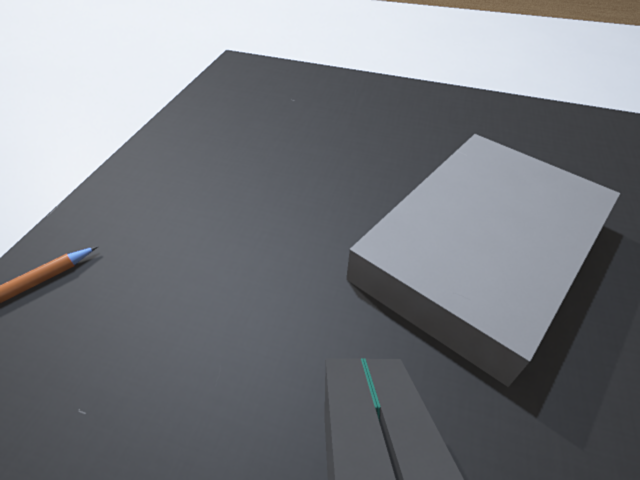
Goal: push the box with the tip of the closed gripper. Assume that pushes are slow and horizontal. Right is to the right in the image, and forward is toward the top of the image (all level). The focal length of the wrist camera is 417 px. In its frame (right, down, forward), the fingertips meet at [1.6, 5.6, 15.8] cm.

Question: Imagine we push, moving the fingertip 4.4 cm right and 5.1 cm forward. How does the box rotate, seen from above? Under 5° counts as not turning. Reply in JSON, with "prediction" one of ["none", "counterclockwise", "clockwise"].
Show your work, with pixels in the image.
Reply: The push goes from [362, 388] to [448, 282].
In the image, it goes mostly up.
The center of mass is at [488, 234].
The push's line passes through the center of mass.
Pushing up, through the center of mass, slides it with almost no turn.
Answer: {"prediction": "none"}

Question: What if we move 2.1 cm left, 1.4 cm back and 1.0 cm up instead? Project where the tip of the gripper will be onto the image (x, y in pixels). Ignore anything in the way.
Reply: [305, 414]

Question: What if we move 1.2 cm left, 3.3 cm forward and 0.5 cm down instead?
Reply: [329, 320]

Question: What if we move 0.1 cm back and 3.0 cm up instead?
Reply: [371, 352]

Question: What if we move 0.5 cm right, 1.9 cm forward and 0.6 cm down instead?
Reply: [368, 351]

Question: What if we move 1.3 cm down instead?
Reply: [359, 401]

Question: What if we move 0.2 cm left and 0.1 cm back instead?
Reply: [358, 390]

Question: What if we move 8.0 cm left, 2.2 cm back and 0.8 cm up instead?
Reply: [124, 440]
